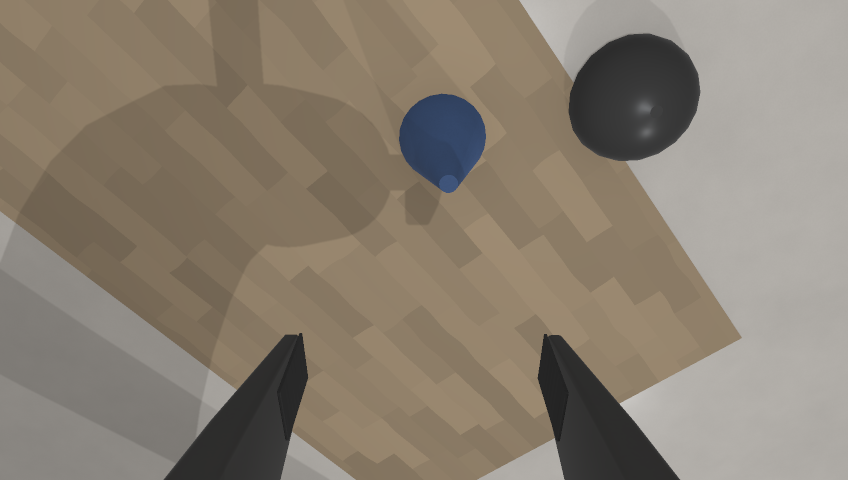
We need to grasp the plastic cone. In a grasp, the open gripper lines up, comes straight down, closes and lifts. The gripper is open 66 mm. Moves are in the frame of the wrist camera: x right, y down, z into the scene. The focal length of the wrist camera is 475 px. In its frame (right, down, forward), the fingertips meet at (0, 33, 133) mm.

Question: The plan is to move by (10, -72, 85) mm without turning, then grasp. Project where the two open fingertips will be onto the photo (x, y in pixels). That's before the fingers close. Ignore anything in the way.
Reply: (372, 154) and (516, 155)

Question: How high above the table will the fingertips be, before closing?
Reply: 54 mm

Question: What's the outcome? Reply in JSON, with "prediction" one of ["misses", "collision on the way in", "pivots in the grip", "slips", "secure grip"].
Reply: {"prediction": "secure grip"}

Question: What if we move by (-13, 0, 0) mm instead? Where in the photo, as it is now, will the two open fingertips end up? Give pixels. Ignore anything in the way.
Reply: (259, 355) and (494, 356)

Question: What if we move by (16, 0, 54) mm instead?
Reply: (380, 322) and (547, 322)

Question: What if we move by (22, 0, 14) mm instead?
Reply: (387, 344) and (600, 345)

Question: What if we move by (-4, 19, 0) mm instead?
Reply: (291, 423) and (526, 424)
